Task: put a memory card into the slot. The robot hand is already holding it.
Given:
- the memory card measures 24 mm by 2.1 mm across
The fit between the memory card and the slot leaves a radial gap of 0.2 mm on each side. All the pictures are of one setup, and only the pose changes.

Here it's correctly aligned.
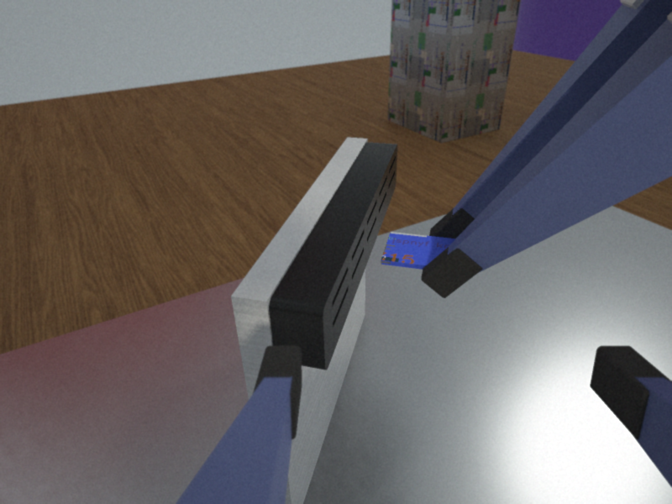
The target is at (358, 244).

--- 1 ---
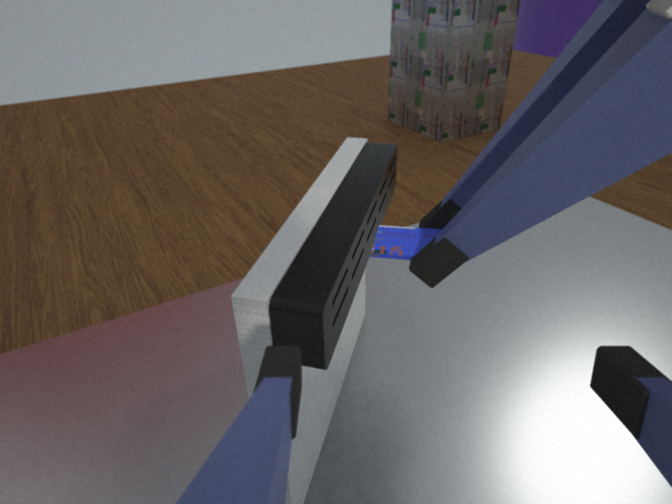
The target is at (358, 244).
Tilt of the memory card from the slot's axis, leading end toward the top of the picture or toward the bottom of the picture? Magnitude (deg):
2° down
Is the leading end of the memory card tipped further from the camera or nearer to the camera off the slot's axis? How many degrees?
0°
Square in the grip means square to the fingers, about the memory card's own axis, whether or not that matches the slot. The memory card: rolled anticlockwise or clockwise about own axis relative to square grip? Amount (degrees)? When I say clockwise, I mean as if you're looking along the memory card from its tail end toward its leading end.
0°

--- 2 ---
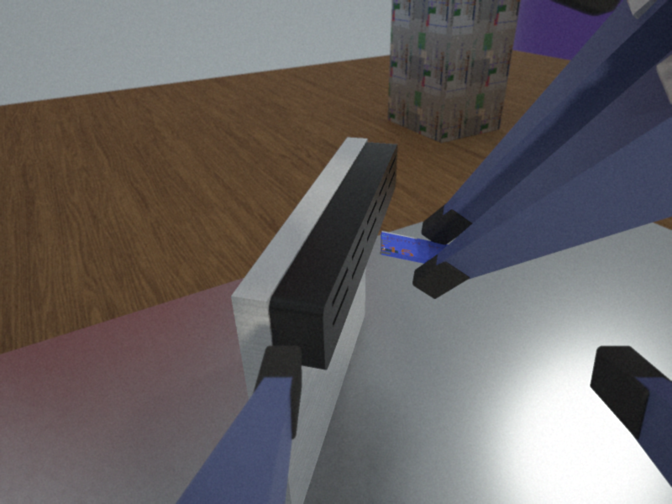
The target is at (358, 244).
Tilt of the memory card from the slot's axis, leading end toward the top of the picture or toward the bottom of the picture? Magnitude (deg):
5° up
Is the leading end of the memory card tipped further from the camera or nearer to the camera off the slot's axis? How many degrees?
12° nearer
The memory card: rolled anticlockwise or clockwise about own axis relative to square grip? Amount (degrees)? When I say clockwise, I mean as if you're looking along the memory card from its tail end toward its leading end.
27° clockwise

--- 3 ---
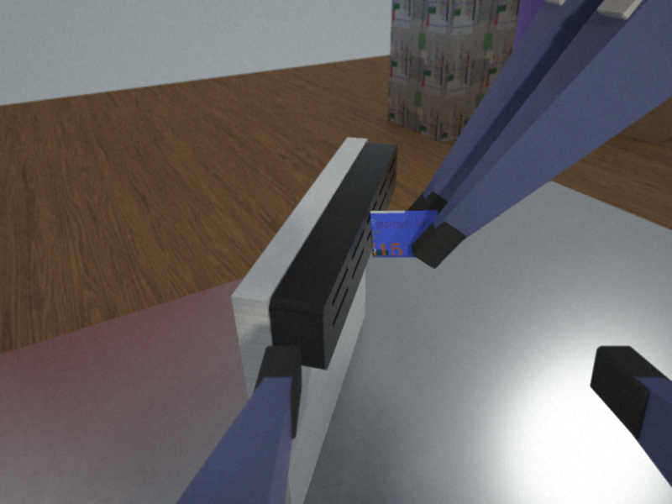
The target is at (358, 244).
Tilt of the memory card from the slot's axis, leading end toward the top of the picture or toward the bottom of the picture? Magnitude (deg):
7° down
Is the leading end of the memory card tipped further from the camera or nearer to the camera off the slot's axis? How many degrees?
14° nearer
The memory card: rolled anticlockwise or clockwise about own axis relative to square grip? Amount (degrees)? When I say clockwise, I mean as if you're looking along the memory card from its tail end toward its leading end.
29° anticlockwise

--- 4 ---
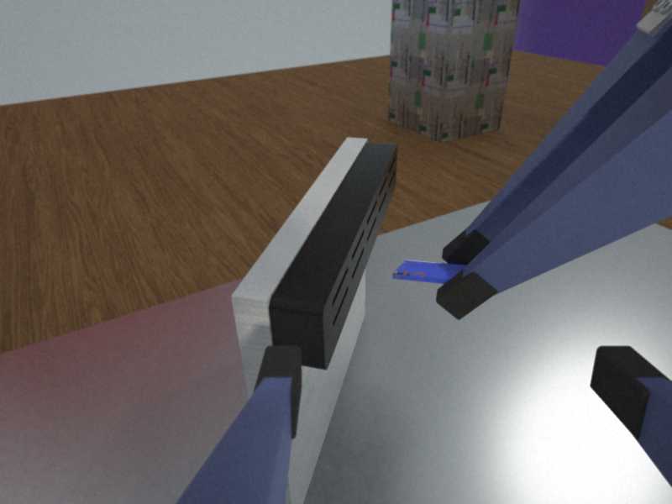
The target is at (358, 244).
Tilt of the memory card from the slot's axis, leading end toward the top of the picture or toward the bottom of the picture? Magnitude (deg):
2° down
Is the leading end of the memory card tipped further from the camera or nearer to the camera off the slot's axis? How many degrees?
8° further
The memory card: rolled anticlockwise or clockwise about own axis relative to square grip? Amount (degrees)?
18° clockwise

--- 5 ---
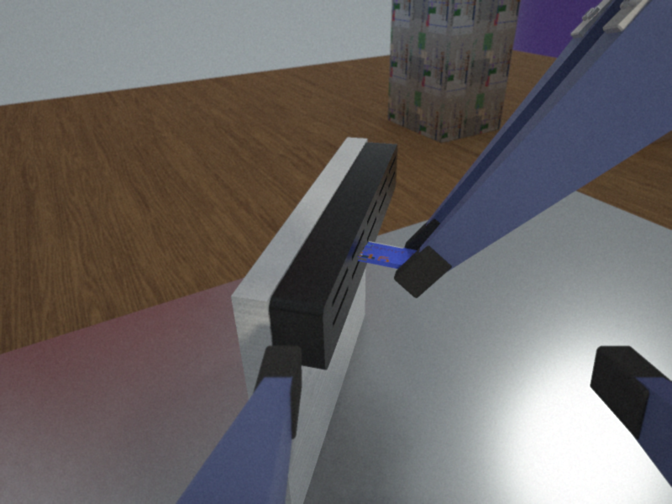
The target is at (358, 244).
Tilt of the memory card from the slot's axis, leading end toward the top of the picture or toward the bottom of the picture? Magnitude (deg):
4° up
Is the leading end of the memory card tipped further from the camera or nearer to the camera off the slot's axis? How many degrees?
1° nearer
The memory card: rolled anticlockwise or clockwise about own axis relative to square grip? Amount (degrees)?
5° clockwise

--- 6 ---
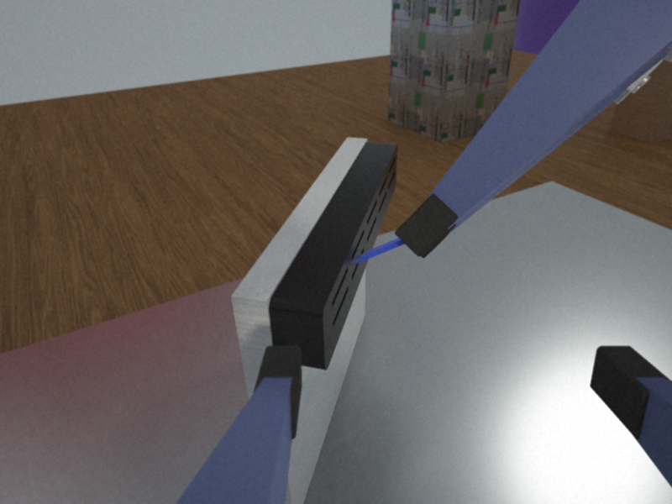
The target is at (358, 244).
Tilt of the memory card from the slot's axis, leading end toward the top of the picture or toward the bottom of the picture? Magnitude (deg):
27° down
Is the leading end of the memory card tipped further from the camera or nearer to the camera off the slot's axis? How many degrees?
17° further
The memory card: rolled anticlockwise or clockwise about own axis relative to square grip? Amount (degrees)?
8° anticlockwise

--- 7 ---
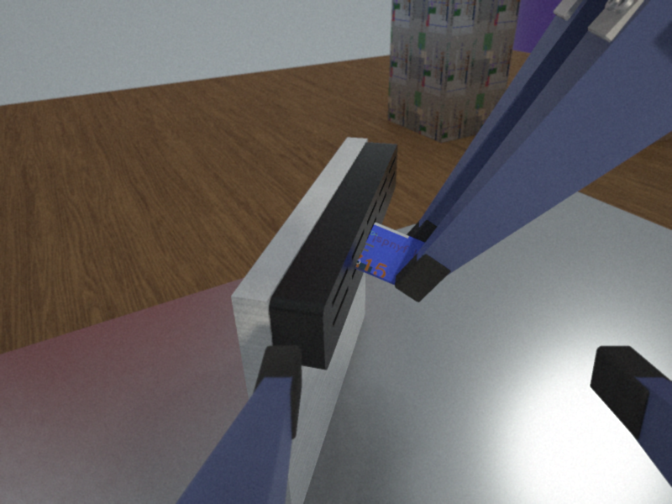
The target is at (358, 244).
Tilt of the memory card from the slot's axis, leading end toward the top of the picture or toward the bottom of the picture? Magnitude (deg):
16° up
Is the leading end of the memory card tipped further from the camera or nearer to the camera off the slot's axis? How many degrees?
6° nearer
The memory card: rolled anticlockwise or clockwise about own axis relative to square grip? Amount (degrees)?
30° anticlockwise
